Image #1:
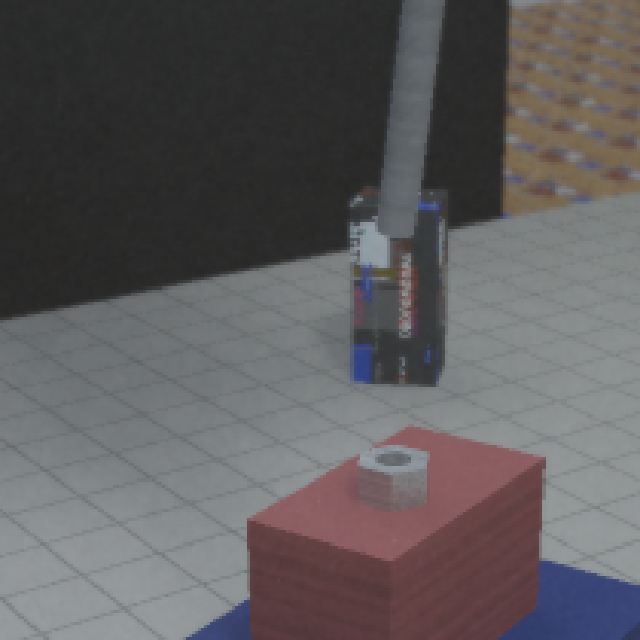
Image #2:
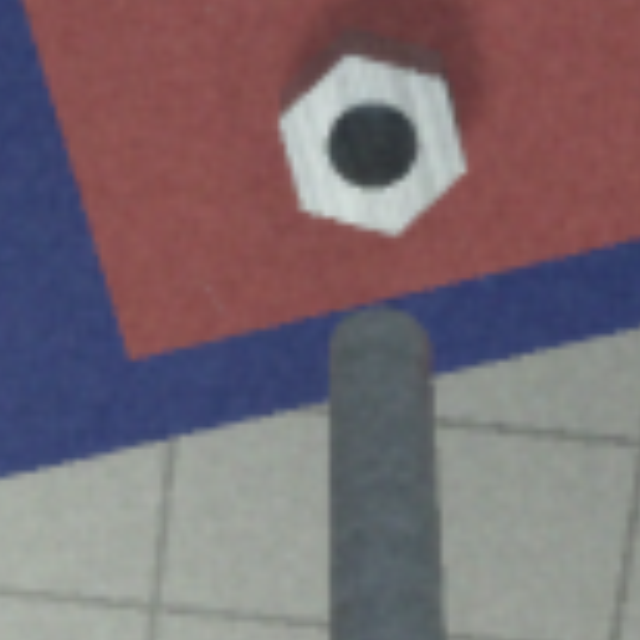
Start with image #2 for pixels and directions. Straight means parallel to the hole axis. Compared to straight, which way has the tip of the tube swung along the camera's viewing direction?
Toward the camera
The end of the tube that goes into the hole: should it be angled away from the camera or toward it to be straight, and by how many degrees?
Away from the camera, 9°
